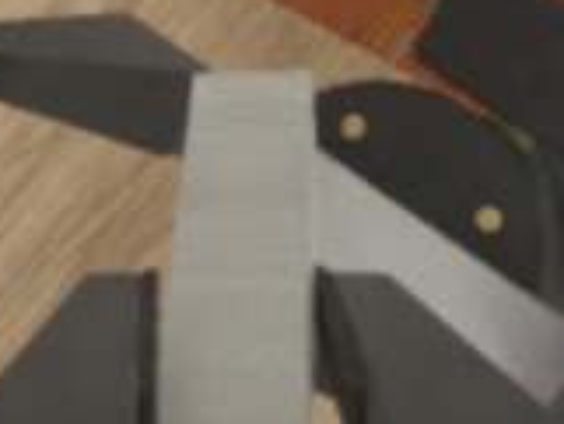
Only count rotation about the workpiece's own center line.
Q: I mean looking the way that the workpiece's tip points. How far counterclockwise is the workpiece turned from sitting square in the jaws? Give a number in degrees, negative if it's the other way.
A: 6
